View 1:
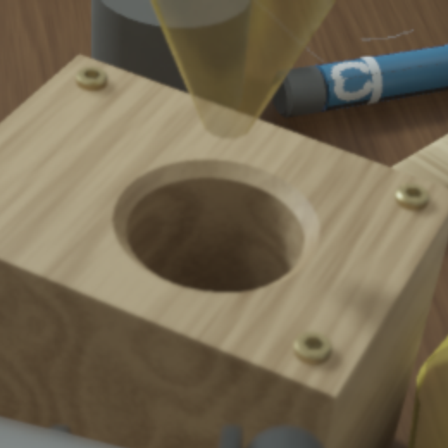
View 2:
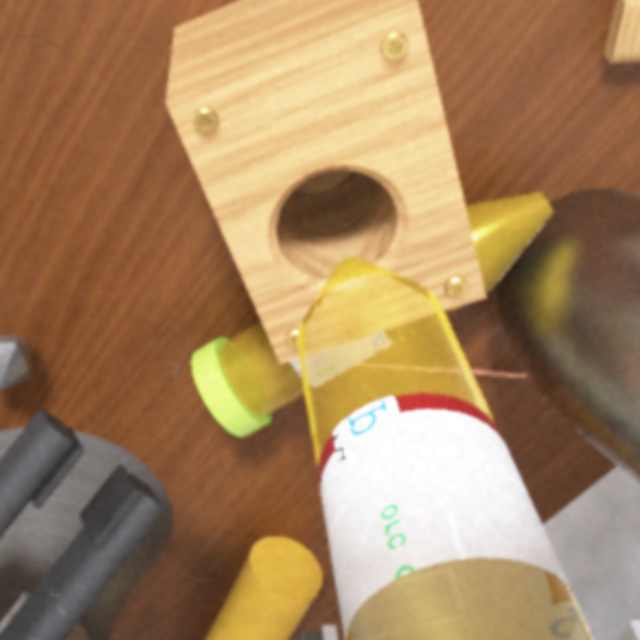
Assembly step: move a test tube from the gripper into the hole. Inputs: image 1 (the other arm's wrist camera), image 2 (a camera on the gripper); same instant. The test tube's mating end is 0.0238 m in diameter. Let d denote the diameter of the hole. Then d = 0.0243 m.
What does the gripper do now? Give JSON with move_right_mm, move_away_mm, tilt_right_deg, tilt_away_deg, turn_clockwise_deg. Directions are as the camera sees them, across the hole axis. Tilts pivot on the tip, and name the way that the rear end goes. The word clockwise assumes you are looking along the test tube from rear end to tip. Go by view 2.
{"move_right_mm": -0.2, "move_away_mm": -0.1, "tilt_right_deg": 0, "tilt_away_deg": 0, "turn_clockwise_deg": 0}
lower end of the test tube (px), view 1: (226, 124)
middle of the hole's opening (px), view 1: (217, 222)
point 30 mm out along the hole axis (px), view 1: (235, 22)
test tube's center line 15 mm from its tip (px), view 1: (236, 17)
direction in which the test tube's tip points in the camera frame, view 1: [-0.11, 0.67, 0.74]
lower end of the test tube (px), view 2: (351, 271)
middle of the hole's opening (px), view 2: (338, 231)
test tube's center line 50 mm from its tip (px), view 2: (409, 464)
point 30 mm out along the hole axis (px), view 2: (363, 314)
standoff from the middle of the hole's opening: 15.6 mm
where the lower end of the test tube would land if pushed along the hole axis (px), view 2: (339, 231)
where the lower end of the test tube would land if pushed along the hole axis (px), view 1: (218, 222)
